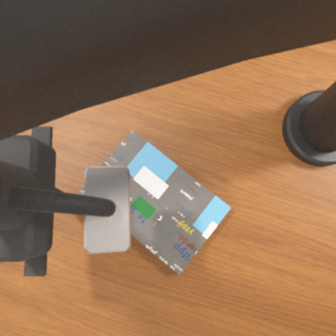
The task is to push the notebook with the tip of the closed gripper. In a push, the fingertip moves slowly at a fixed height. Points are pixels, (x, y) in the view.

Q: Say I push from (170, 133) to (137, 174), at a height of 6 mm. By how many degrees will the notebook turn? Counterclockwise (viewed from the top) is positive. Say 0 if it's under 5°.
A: 21

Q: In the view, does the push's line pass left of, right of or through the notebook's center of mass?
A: Left of it

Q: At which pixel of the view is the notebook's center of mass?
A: (155, 199)

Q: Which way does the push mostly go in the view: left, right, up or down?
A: down
